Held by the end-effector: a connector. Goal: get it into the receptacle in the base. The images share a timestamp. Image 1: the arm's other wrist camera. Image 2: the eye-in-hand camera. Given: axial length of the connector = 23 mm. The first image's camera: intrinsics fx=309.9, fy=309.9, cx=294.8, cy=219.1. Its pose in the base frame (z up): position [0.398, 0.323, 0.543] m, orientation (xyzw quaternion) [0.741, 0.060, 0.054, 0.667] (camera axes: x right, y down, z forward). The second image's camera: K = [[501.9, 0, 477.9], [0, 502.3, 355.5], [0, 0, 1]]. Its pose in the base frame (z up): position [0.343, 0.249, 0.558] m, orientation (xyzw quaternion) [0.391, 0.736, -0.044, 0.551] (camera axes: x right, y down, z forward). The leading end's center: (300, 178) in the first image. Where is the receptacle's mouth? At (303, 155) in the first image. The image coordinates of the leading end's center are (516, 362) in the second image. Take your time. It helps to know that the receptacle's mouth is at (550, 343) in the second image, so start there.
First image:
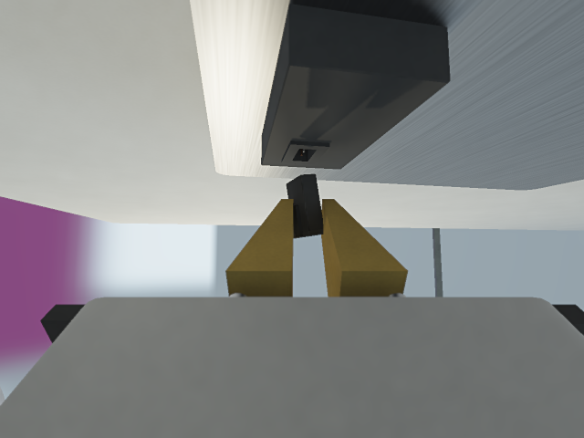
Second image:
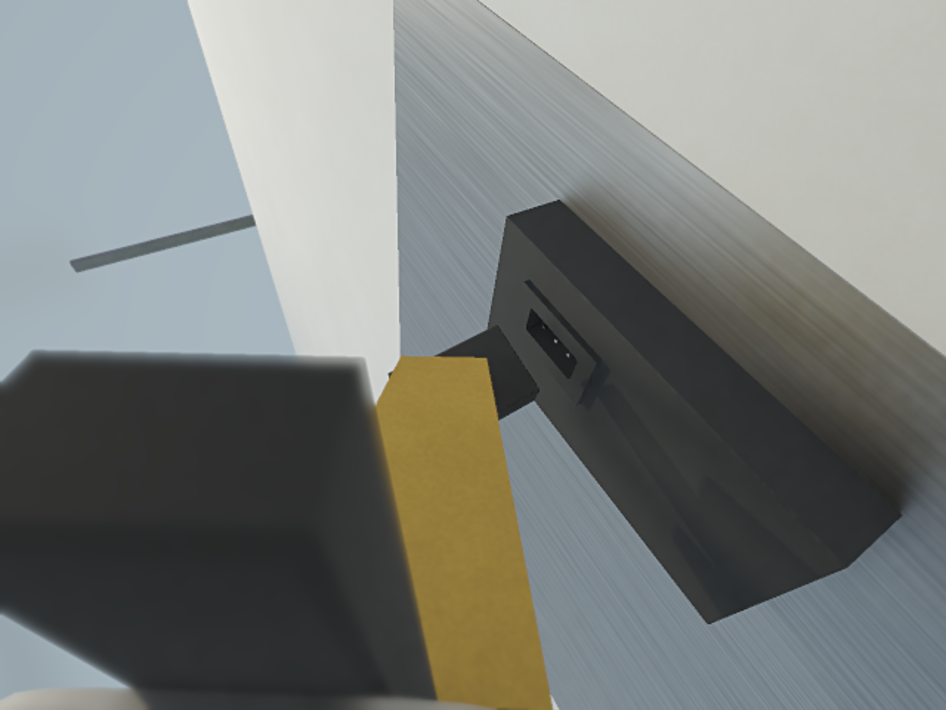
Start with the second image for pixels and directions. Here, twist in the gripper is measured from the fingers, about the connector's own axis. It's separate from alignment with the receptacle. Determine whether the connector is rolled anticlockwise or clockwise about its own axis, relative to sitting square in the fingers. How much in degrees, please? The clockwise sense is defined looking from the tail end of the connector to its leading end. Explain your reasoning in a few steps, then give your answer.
Across its leading end, its midline runs from (495, 330) to (537, 395)
Square in the fingers, that would run from (495, 339) to (539, 387)
So it's rolled about 23° clockwise
Answer: clockwise, 23°
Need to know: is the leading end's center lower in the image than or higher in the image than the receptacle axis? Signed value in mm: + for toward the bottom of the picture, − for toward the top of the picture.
0.6
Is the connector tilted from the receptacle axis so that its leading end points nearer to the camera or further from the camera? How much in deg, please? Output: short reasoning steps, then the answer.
Leading end at (516, 362)
10 mm back along its center line: (471, 385)
If it were straight, that would be at (472, 382)
The difference has a component of 2.8 px further from the camera
At about 1.9 px/mm, that's 2.8 / 1.9 = 1.5 mm
Its tail end leans asin(1.5 / 10) = 9° that way, so its leading end points nearer to the camera
Answer: nearer, 9°
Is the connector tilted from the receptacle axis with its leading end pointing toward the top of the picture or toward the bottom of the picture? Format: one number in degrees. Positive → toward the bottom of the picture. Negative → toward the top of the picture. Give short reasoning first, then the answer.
Leading end at (516, 362)
10 mm back along its center line: (471, 385)
If it were straight, that would be at (472, 382)
The difference has a component of 3.2 px toward the bottom of the picture
At about 5.32 px/mm, that's 3.2 / 5.32 = 0.6 mm
Its tail end leans asin(0.6 / 10) = 3° that way, so its leading end points toward the top of the picture
Answer: -3
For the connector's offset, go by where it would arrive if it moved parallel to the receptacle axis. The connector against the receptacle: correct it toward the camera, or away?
away
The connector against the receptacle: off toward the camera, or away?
toward the camera
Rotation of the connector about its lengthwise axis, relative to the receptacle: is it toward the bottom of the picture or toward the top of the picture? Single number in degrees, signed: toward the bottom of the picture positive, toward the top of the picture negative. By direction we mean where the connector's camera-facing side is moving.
12
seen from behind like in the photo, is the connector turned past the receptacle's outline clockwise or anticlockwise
clockwise
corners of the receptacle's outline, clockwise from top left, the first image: (299, 148), (316, 149), (307, 161), (291, 160)
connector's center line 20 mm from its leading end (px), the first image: (307, 228)
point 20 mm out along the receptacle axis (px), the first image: (303, 204)
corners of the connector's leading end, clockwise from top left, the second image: (497, 323), (541, 389), (534, 401), (493, 337)
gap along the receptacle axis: 10.1 mm
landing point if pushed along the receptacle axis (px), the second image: (556, 343)
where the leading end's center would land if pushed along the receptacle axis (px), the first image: (300, 154)
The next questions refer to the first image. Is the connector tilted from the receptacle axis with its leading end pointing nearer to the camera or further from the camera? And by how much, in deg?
nearer, 3°
